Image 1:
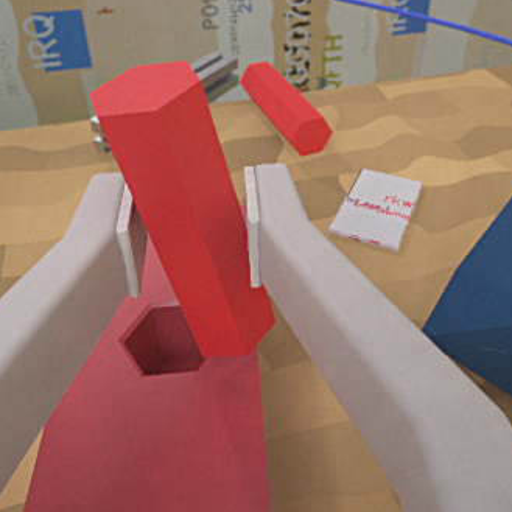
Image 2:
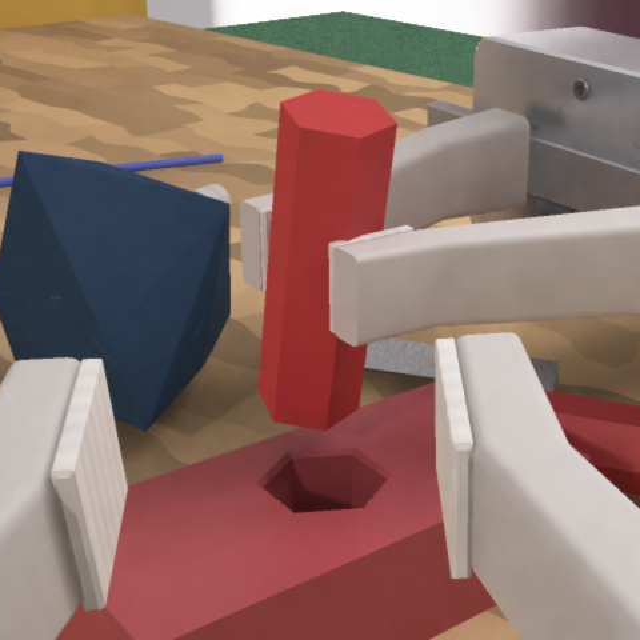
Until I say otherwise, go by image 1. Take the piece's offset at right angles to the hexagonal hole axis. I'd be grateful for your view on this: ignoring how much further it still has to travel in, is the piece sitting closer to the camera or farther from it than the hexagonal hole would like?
closer
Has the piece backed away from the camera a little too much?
No
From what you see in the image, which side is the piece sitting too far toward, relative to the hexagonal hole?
The right
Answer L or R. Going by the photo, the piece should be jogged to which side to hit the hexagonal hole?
L
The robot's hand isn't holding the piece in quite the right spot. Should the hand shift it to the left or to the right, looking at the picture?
It should shift it to the left.
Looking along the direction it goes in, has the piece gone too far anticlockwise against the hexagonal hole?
No
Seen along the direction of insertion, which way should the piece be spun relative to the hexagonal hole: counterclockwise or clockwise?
It should be spun counterclockwise.
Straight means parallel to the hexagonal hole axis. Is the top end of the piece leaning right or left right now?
Left
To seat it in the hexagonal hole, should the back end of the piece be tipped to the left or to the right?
right
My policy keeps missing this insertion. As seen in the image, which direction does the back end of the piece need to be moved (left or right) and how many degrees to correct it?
Right, 11 degrees
